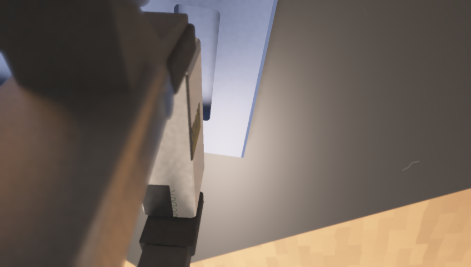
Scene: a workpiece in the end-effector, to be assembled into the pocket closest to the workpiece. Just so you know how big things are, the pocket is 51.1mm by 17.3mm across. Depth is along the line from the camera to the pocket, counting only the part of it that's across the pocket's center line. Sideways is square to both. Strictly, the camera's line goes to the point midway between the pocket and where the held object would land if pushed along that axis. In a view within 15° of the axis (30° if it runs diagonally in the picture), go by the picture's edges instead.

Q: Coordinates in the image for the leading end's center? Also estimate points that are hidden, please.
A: (178, 112)
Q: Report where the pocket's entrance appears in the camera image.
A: (194, 70)
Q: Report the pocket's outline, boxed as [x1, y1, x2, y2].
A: [173, 3, 220, 121]
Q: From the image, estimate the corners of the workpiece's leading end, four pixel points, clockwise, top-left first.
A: (144, 35), (199, 38), (203, 168), (162, 166)
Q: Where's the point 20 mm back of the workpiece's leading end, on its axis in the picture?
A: (163, 149)
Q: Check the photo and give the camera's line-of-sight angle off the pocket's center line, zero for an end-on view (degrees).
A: 28 degrees
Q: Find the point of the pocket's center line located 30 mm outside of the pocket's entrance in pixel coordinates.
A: (179, 110)
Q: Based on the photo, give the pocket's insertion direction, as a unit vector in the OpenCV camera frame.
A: [0.06, -0.62, 0.79]
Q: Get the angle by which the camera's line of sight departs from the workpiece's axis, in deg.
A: 33 degrees
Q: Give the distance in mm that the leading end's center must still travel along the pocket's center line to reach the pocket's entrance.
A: 31 mm
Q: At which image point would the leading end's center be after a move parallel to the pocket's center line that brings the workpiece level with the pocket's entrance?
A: (193, 70)
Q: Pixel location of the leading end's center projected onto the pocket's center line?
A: (178, 112)
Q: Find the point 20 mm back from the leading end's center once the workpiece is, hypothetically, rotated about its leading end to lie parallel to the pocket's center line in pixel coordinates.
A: (162, 153)
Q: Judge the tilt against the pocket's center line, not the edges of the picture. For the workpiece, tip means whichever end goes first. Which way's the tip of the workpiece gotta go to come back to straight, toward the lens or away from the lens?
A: Toward
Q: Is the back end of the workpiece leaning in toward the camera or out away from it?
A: toward
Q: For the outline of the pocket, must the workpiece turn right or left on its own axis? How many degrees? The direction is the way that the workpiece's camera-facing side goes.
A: Right, 6 degrees
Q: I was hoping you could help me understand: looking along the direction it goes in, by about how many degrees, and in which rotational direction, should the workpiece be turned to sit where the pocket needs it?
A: 6° clockwise
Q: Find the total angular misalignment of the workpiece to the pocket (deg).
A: 4 degrees
